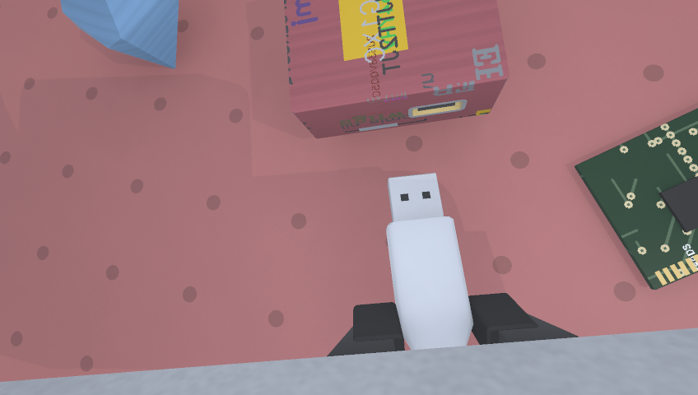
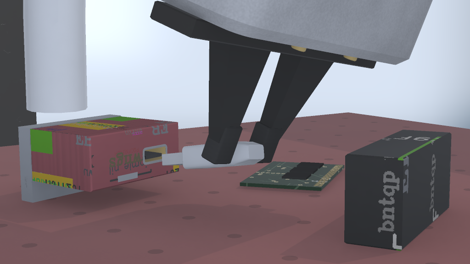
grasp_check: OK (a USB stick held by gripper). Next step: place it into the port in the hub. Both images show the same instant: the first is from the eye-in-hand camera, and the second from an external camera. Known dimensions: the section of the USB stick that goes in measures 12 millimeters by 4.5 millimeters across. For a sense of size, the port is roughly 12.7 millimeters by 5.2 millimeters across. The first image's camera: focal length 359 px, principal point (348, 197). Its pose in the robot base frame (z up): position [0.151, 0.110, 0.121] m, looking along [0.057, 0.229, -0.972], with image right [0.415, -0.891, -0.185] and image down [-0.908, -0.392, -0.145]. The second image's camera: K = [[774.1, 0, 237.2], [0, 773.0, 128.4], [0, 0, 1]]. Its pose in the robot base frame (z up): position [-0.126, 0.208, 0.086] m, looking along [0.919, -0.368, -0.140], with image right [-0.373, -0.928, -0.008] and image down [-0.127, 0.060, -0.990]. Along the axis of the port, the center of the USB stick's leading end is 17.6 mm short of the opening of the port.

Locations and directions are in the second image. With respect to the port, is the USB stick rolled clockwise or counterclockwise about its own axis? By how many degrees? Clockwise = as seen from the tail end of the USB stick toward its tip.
Clockwise, 8 deg
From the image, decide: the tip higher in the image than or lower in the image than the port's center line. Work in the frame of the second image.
Lower
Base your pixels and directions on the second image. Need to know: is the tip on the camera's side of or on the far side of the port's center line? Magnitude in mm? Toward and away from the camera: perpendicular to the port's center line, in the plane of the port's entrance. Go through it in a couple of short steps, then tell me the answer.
The second image: tip at (171, 159), port at (155, 154)
The first image: tip at (411, 178), port at (436, 108)
Let g be the gap along the axis, d the offset away from the second image's camera, and s the offset downward in the second image
s ≈ 1.3 mm
In the second image it looks 6.8 mm out along the axis: 0.72 g + 0.69 d = 6.8
In the first image it looks -8.5 mm across the axis (right is positive): 0.94 d - 0.33 s = -8.5
Solving: g = 17.7 mm, d = -8.6 mm
Answer: Camera's side, 8.6 mm
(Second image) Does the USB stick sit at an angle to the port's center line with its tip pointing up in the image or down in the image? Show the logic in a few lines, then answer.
Tip at (171, 159)
30 mm back along its center line: (231, 154)
If it were straight, that would be at (230, 168)
The difference has a component of 13.8 px up in the image
At about 2.65 px/mm, that's 13.8 / 2.65 = 5.2 mm
Its tail end leans asin(5.2 / 30) = 10° that way, so its tip points down in the image
Answer: Down
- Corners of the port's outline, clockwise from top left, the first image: (412, 108), (463, 101), (460, 109), (412, 116)
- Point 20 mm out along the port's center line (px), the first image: (446, 183)
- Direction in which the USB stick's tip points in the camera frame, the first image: [-0.09, -0.94, 0.33]
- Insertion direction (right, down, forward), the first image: [-0.09, -0.98, 0.16]
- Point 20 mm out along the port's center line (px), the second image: (190, 159)
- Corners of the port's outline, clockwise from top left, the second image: (144, 150), (165, 146), (165, 158), (144, 162)
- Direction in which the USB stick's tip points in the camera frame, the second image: [-0.80, 0.09, 0.60]
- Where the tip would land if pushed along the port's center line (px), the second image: (140, 155)
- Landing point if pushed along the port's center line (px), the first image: (403, 112)
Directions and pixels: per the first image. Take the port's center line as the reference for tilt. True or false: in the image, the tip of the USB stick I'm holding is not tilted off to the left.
False
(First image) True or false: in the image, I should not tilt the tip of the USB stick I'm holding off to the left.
True
